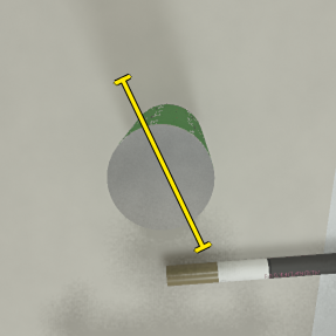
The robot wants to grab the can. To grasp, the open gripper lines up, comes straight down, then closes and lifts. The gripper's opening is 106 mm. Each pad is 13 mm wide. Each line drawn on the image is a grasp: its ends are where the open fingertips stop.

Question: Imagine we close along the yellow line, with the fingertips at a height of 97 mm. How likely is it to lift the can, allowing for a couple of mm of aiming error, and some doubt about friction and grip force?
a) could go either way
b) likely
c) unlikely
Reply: b
